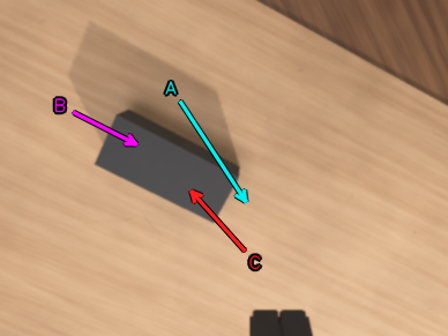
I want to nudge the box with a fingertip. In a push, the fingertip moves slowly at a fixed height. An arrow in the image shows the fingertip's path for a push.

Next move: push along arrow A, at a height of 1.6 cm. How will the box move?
It slides, and turns clockwise by about 20° (seen from above).
